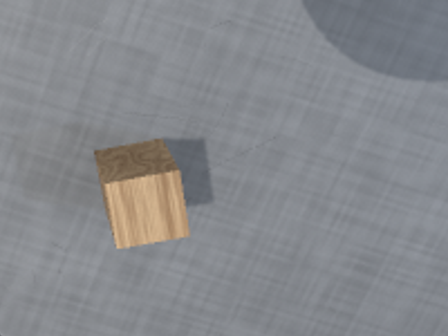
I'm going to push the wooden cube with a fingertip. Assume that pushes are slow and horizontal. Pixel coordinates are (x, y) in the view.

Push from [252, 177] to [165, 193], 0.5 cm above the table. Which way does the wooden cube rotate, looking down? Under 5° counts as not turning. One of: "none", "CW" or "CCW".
CW
